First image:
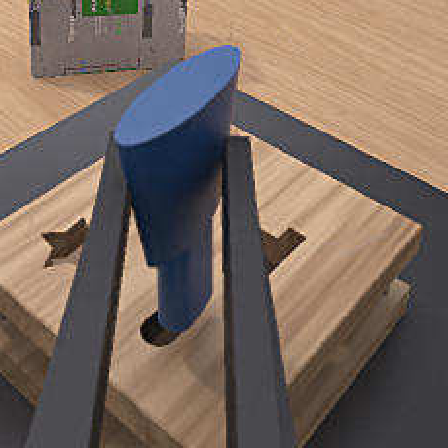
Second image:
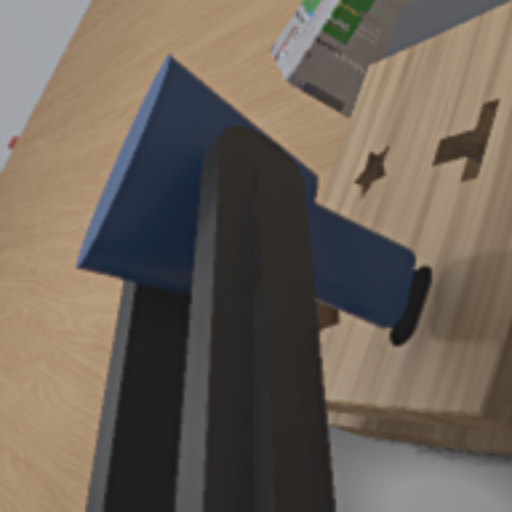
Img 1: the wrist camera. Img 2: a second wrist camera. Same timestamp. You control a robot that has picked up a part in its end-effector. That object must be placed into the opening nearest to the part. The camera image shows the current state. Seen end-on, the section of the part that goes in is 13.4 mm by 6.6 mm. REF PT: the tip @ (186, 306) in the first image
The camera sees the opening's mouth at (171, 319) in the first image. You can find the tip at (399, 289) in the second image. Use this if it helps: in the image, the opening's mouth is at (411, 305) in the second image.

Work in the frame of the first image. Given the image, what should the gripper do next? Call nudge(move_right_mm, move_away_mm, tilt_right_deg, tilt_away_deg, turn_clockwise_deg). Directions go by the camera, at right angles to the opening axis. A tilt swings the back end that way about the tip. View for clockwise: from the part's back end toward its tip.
nudge(-2.5, 1.3, 3, -3, 11)
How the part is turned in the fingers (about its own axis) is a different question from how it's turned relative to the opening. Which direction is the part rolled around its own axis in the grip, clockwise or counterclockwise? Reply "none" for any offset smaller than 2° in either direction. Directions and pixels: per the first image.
Clockwise
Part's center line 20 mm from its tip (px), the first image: (185, 216)
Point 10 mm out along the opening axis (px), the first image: (173, 278)
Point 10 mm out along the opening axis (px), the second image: (359, 280)
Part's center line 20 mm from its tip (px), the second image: (283, 235)
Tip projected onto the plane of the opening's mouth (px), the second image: (422, 301)
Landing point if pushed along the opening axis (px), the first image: (184, 325)
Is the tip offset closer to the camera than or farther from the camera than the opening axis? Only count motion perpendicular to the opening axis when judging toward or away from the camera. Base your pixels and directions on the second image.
Closer
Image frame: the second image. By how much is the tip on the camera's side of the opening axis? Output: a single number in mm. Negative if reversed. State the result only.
+2
